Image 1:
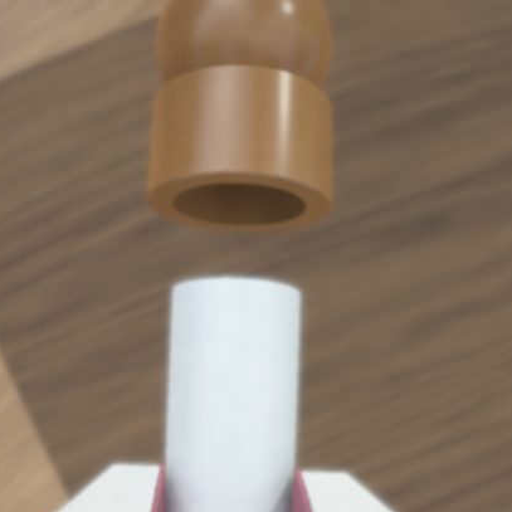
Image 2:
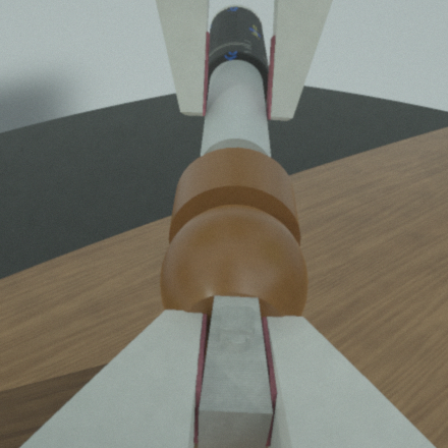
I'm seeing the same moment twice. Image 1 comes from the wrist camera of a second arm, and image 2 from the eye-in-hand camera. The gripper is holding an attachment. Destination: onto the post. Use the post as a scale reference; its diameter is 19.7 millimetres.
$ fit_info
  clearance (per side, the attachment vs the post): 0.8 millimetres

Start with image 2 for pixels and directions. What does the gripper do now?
It's lined up and straight, so guide it straight on.
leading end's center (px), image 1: x=239, y=206
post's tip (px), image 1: x=236, y=292
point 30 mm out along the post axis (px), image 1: x=241, y=117
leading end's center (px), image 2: x=235, y=199
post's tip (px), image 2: x=235, y=170
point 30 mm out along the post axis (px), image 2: x=234, y=237
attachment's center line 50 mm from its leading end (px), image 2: x=232, y=353
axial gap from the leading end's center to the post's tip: 14.2 mm
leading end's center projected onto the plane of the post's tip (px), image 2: x=235, y=170
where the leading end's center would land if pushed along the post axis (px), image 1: x=236, y=292
